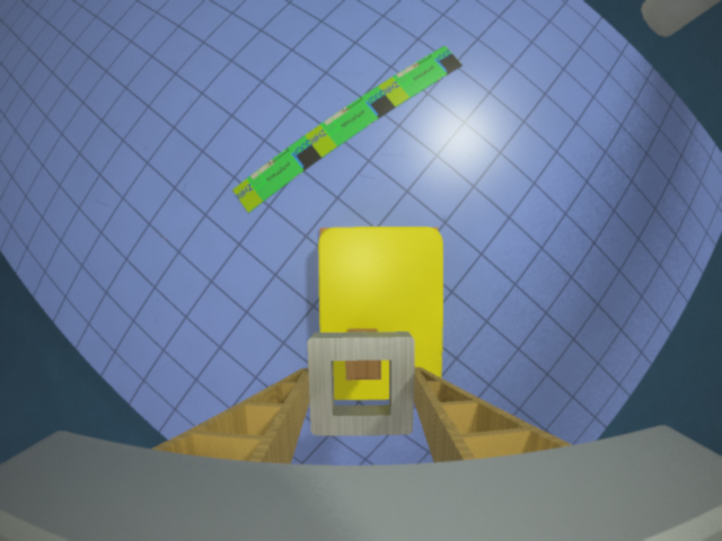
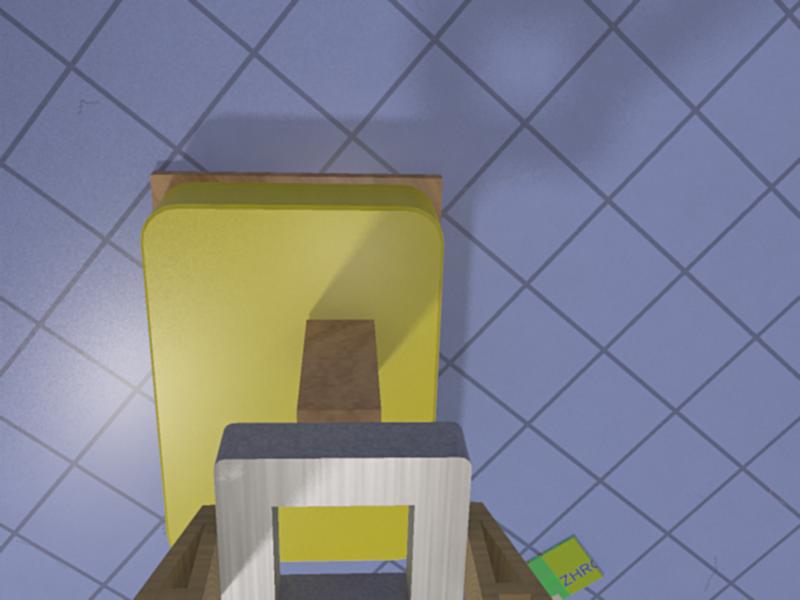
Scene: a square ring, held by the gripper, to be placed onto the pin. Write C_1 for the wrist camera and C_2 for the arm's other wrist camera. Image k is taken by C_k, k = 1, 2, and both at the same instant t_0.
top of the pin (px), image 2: (339, 451)
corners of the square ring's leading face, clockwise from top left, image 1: (311, 332), (411, 331), (409, 422), (314, 423)
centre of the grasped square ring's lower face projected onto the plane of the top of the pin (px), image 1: (361, 364)
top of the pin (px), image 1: (363, 363)
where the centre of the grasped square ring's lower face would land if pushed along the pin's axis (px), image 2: (343, 449)
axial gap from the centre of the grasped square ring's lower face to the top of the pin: 24.3 mm
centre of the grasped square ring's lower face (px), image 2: (343, 521)
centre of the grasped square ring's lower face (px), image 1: (361, 379)
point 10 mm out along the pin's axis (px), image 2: (338, 478)
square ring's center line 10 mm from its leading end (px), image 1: (361, 387)
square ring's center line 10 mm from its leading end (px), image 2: (343, 556)
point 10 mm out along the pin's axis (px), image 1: (363, 369)
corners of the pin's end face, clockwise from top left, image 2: (304, 421), (373, 421), (372, 479), (305, 480)
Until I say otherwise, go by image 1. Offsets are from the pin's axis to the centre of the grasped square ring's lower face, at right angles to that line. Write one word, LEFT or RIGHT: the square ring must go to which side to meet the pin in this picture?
RIGHT
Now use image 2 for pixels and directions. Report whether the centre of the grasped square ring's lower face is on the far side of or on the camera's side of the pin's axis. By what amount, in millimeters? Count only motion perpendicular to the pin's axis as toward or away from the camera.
camera's side, 0.4 mm
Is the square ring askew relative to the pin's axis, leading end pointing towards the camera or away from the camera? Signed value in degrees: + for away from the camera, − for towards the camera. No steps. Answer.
0
